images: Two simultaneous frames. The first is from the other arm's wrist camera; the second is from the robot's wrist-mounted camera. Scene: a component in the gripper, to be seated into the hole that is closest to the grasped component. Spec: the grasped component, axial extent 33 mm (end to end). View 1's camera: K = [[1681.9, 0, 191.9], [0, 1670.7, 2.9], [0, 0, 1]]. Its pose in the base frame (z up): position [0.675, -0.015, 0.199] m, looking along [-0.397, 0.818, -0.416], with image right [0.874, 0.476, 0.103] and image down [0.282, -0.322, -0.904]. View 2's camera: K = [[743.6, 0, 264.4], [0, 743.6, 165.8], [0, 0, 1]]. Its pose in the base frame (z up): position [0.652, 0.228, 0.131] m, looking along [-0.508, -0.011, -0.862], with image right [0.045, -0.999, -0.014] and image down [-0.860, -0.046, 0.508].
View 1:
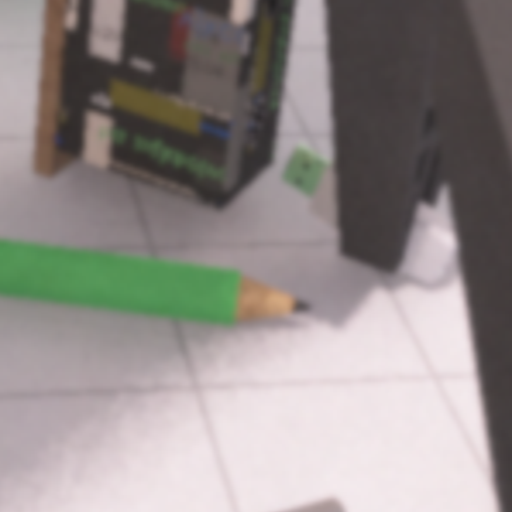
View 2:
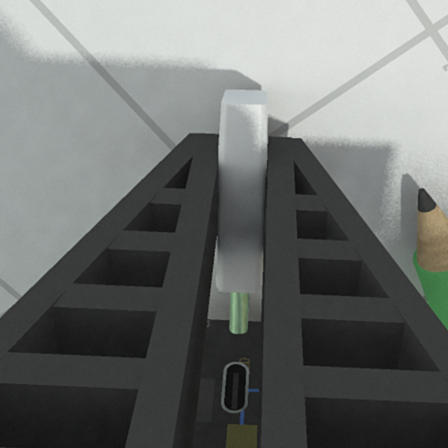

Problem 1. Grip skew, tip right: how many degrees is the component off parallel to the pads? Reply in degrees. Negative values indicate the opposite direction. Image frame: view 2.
1
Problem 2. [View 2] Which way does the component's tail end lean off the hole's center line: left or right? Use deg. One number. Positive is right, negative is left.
-1
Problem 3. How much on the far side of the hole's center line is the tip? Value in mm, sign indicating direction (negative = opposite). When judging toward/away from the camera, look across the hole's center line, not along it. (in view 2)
5.5
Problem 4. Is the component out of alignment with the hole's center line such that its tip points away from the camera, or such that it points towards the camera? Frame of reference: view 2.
towards
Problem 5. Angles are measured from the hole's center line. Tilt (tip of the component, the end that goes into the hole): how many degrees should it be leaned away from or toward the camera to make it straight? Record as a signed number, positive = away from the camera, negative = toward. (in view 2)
15°
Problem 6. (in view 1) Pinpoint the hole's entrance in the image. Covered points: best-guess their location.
(256, 121)
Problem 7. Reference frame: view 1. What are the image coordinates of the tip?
(289, 161)
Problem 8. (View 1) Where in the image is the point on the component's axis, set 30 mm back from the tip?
(434, 251)
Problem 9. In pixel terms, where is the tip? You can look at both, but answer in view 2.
(239, 321)
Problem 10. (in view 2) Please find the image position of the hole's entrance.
(235, 386)
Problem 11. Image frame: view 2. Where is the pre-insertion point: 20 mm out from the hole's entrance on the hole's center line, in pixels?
(239, 276)
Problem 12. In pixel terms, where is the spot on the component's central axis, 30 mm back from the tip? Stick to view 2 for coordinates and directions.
(244, 116)
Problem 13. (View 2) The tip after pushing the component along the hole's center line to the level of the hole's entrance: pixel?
(237, 358)
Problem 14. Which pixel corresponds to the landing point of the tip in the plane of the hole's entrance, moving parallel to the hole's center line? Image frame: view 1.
(253, 148)
